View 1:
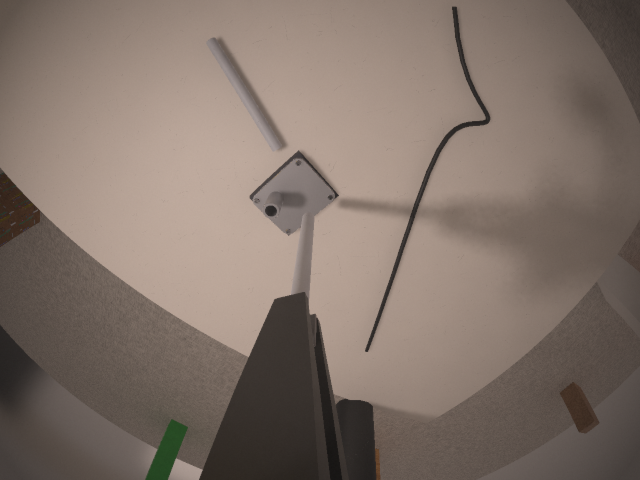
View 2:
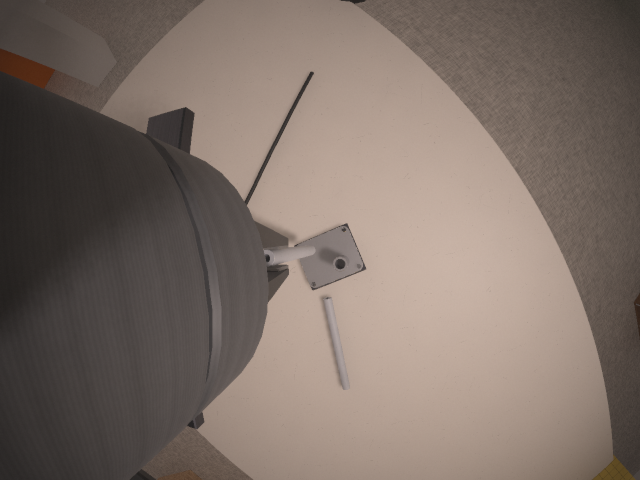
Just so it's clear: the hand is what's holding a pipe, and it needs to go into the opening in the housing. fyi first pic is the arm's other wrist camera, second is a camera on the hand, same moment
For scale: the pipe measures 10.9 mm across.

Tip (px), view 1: [308, 217]
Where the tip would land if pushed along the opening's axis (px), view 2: [311, 250]
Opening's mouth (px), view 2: [340, 264]
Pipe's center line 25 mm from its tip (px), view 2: [305, 251]
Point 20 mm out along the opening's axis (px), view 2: [338, 265]
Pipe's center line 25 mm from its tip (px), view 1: [307, 230]
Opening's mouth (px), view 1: [270, 211]
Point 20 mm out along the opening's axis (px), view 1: [267, 220]
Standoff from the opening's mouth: 5.8 mm
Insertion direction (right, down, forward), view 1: [0.01, -0.50, 0.87]
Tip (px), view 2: [310, 250]
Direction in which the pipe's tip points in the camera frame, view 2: [0.16, 0.00, 0.99]
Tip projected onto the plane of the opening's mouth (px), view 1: [308, 215]

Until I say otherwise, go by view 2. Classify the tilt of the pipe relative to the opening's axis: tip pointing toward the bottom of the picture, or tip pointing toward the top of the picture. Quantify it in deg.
0.0 degrees

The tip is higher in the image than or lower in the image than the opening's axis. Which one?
Higher

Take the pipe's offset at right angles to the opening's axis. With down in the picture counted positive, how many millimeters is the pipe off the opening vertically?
-15.0 mm
